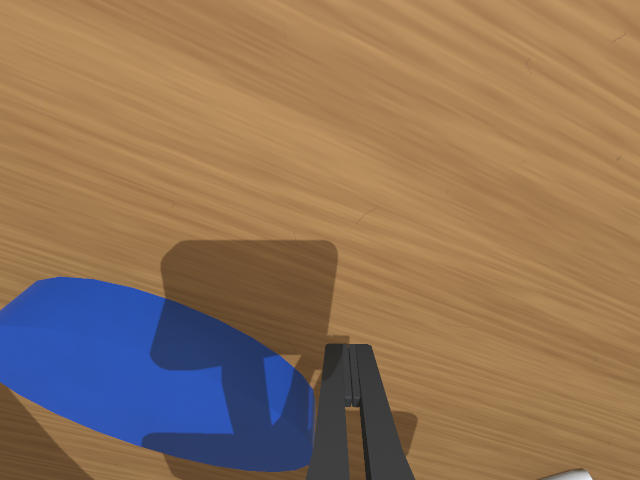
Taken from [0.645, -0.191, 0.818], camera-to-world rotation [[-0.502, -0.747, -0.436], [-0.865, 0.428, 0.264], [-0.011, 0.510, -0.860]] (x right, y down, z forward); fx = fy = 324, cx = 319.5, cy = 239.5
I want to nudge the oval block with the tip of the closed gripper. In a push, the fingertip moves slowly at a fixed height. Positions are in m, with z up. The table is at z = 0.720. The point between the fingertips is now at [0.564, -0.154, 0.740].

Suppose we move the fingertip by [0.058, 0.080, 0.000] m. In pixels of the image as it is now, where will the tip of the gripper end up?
[52, 324]

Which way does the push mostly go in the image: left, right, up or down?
left

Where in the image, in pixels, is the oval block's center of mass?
[176, 383]

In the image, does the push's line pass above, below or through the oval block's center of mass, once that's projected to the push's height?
Above it

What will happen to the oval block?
It slides, and turns counterclockwise by about 5° (seen from above).

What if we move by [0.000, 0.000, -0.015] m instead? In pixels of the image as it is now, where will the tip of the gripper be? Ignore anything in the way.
[345, 317]

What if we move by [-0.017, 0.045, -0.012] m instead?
[274, 384]

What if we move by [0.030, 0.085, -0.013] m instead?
[126, 349]

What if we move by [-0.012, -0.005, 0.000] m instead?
[375, 363]

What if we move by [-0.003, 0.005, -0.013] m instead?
[338, 330]
